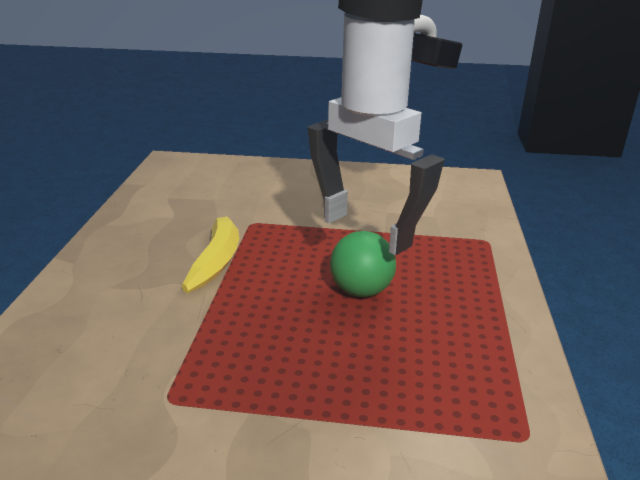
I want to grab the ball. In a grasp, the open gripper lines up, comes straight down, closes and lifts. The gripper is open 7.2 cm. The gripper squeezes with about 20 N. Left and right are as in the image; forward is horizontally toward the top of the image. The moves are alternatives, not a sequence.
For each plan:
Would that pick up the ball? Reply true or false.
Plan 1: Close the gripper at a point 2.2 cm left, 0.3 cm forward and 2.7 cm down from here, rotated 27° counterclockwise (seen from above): false
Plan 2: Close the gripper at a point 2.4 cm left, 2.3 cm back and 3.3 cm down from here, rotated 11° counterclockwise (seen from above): false
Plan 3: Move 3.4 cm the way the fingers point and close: true
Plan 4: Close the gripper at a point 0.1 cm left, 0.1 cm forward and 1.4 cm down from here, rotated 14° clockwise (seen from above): false
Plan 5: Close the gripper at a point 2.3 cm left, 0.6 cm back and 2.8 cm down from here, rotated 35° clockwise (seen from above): true
